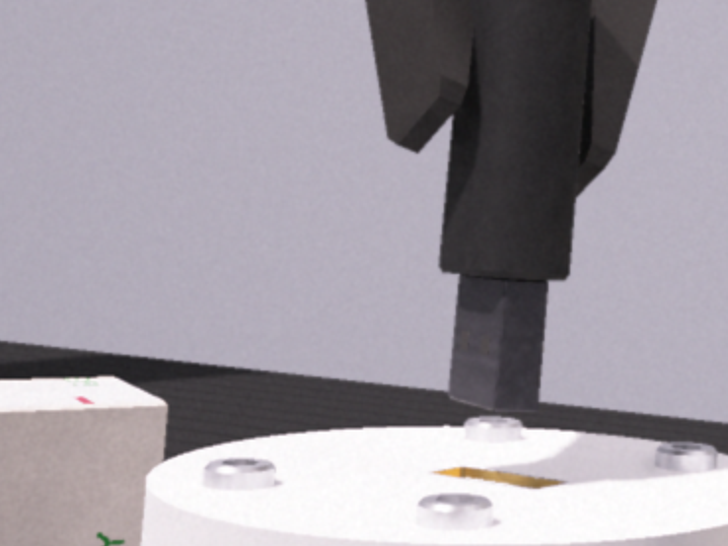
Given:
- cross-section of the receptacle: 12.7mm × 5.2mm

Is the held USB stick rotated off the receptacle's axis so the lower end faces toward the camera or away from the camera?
Toward
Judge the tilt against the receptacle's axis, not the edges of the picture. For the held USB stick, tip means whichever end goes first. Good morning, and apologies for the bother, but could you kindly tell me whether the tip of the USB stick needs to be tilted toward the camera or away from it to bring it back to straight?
Away
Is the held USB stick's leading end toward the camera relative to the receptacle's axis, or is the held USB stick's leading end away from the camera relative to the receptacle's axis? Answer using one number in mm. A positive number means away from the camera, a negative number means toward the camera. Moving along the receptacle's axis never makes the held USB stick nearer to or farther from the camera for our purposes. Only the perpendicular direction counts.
-1.2
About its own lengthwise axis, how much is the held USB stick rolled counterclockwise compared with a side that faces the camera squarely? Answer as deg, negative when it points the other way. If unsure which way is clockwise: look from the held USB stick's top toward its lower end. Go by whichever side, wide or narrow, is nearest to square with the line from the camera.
23
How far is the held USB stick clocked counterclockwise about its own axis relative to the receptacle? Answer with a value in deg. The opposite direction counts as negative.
-30
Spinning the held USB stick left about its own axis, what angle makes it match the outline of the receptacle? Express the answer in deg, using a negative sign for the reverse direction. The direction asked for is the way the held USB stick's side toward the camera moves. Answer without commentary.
-30
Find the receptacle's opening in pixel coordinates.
[497, 477]
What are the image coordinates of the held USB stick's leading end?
[491, 405]
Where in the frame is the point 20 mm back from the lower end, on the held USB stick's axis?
[510, 192]
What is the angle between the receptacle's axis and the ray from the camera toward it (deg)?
80 degrees
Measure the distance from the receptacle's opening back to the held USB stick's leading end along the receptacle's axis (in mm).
6.9 mm
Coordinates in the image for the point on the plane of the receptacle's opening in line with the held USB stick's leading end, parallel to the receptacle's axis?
[487, 480]
